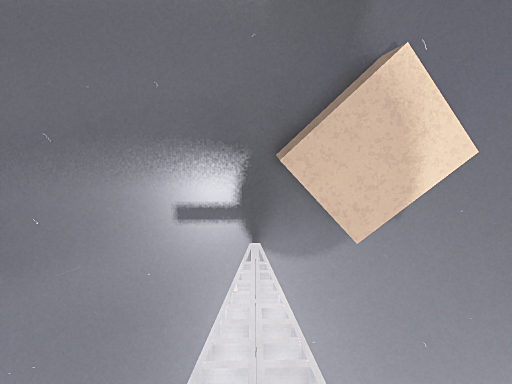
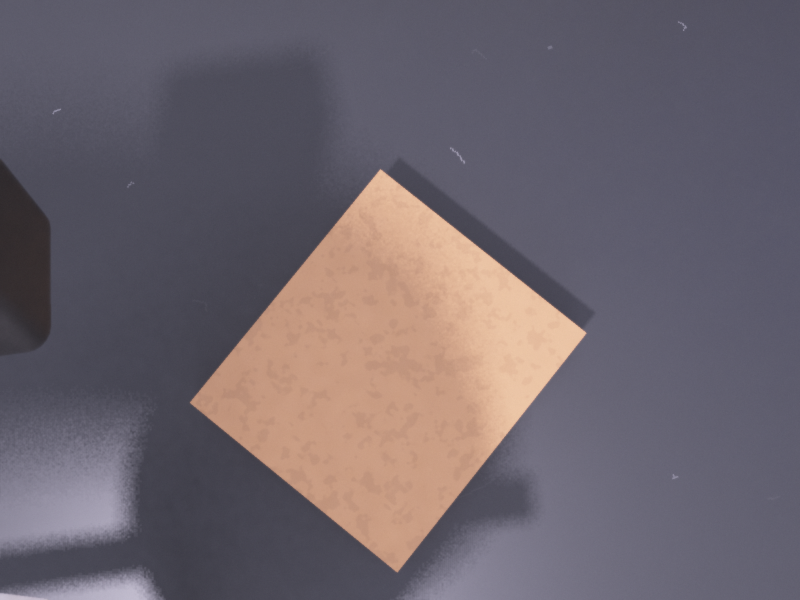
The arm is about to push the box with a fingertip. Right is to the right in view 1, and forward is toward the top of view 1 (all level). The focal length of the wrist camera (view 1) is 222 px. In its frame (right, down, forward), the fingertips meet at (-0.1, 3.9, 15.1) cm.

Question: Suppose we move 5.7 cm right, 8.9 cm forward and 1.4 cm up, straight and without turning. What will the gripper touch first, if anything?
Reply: The box
